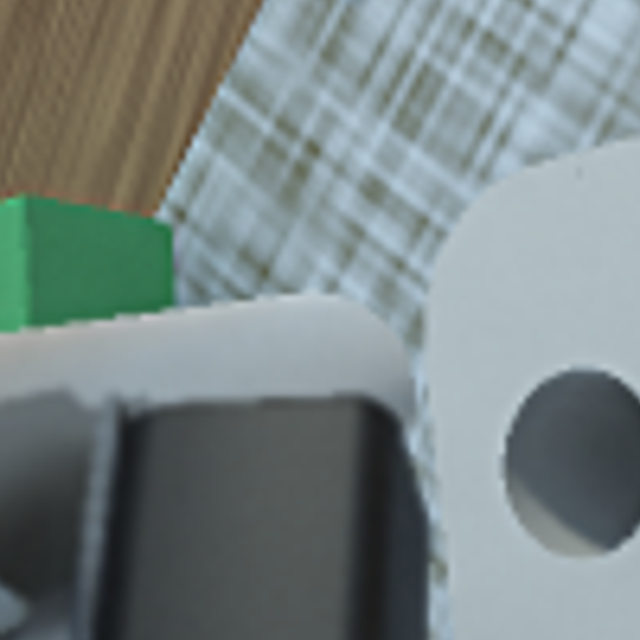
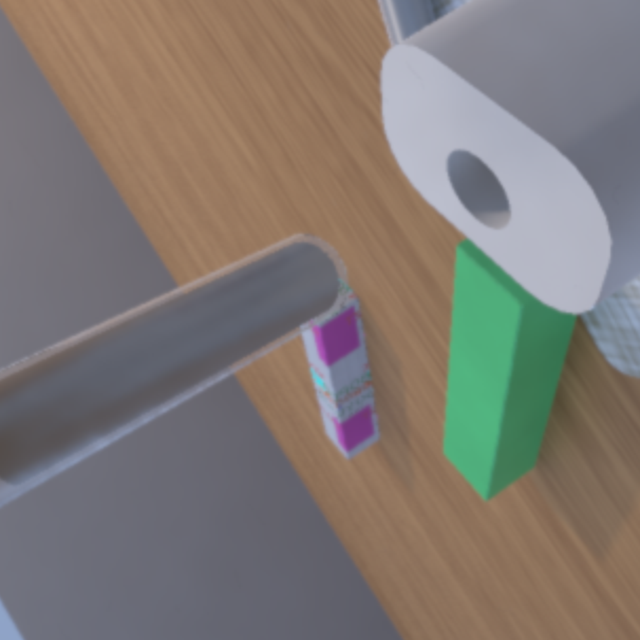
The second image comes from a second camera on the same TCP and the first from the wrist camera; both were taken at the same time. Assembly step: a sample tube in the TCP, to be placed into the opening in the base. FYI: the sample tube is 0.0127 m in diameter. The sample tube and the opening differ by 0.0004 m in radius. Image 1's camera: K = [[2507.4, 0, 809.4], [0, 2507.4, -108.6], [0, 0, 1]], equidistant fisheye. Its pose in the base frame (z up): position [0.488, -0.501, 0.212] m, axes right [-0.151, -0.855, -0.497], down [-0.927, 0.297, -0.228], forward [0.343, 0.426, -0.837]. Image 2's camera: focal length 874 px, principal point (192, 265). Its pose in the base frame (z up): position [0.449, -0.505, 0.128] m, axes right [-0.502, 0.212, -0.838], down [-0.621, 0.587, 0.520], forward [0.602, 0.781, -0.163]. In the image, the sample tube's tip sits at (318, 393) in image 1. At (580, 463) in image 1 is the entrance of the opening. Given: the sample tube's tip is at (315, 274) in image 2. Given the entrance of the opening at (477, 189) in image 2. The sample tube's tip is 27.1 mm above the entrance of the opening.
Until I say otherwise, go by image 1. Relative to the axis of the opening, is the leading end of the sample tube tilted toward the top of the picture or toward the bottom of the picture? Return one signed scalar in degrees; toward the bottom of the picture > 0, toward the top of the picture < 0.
-5

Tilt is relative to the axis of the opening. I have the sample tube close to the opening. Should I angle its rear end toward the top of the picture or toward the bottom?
Top

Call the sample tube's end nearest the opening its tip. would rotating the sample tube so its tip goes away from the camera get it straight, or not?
no

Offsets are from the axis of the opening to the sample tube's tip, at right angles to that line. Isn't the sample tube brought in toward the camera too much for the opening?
No

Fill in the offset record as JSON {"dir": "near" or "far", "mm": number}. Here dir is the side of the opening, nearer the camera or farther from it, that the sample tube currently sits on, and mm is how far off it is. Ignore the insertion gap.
{"dir": "far", "mm": 1.3}

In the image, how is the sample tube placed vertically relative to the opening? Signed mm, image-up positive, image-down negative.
+3.0 mm
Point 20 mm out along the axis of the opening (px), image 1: (401, 449)
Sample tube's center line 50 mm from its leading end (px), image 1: (97, 471)
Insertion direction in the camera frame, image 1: [0.50, 0.23, 0.84]
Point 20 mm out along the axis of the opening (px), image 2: (368, 260)
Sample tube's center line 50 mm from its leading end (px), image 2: (32, 419)
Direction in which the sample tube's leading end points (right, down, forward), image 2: [0.71, -0.31, 0.64]
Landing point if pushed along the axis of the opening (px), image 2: (462, 179)
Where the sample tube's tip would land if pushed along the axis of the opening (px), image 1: (568, 419)

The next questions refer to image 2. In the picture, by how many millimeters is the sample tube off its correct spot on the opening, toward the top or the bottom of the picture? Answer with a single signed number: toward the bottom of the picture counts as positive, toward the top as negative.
-2.5 mm

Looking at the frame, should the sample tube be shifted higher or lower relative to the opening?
Lower
